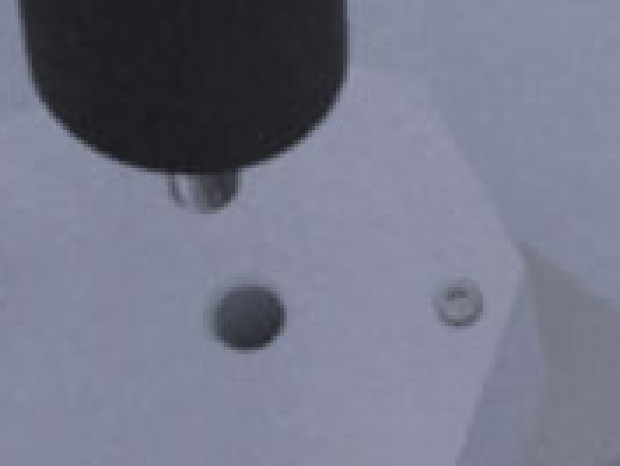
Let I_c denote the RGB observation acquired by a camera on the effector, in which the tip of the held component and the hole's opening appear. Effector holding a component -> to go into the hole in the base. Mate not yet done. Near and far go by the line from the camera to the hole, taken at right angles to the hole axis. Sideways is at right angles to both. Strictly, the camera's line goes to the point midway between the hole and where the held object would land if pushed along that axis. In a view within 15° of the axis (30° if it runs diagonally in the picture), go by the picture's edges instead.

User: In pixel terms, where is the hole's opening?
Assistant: (247, 315)
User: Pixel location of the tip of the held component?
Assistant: (203, 185)
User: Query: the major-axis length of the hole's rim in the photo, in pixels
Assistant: 73
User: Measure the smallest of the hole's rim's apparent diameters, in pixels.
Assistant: 64
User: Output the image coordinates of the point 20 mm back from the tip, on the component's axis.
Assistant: (192, 71)
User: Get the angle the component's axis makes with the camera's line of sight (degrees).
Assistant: 35
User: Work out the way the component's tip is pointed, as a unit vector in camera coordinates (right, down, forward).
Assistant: [-0.18, 0.43, 0.88]
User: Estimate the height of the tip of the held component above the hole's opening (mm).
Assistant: 15.4
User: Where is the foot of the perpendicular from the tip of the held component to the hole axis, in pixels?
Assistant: (215, 255)
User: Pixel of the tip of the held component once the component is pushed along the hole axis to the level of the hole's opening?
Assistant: (235, 248)
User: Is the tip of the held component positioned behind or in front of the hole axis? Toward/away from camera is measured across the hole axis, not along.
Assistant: behind
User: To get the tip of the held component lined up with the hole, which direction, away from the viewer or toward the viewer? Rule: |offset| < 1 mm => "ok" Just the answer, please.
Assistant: toward
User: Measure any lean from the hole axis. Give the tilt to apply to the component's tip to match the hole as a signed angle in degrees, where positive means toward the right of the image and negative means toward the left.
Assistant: +12°
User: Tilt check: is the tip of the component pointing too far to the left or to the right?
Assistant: left
